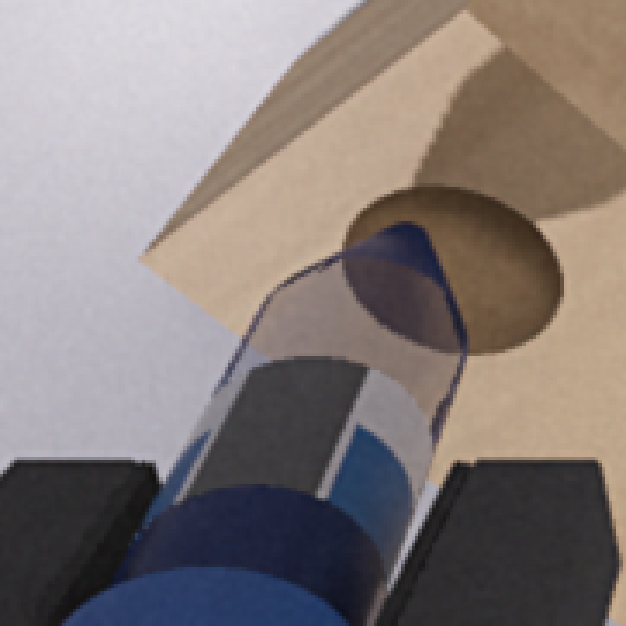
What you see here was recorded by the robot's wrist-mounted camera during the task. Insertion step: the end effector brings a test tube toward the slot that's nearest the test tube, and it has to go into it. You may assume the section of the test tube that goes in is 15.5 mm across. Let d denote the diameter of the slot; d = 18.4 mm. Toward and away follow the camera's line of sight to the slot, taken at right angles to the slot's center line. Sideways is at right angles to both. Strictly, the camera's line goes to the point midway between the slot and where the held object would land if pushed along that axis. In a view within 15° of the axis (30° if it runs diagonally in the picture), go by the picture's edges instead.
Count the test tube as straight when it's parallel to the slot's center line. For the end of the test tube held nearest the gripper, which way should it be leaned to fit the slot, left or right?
left

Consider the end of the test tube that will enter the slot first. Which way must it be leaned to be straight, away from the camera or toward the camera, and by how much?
Toward the camera, 12°

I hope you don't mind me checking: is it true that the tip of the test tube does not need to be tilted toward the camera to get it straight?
No

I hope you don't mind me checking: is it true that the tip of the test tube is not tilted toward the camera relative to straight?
Yes

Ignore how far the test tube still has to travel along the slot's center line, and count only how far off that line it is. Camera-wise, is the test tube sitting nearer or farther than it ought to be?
nearer

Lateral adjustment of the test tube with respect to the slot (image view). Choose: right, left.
Right

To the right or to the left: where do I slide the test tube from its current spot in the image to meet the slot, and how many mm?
To the right, 5 mm

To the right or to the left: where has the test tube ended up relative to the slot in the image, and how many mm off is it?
To the left, 5 mm
